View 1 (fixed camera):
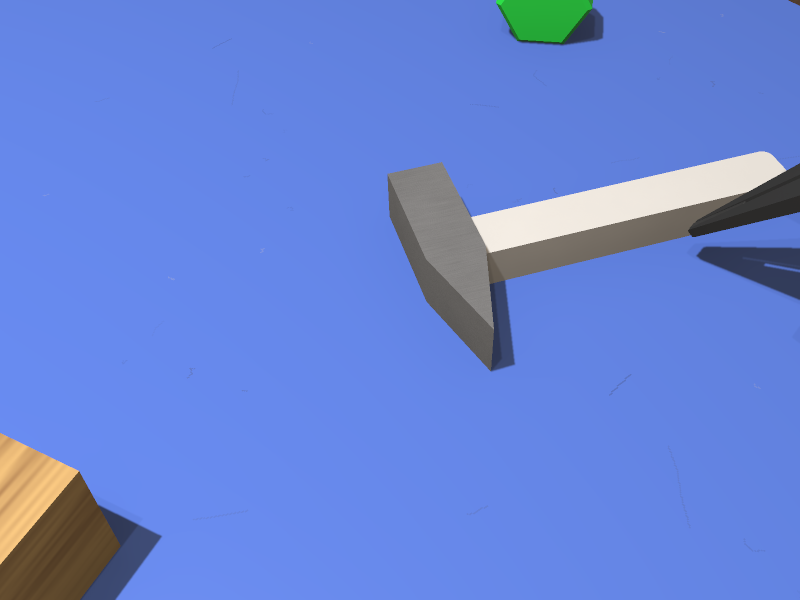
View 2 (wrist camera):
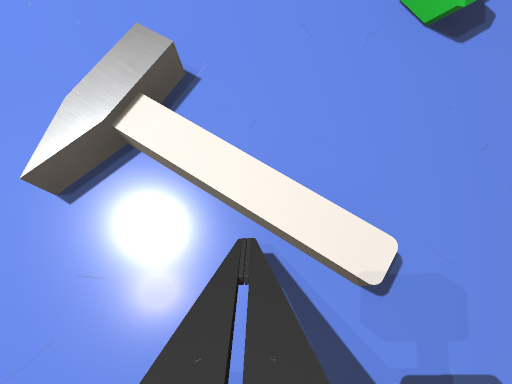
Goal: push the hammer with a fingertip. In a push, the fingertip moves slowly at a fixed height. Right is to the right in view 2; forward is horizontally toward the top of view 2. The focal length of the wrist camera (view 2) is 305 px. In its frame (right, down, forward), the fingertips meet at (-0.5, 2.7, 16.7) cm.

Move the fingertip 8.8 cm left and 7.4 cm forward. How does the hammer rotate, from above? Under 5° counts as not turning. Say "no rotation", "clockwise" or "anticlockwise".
no rotation

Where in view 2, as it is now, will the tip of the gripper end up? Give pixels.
(110, 124)
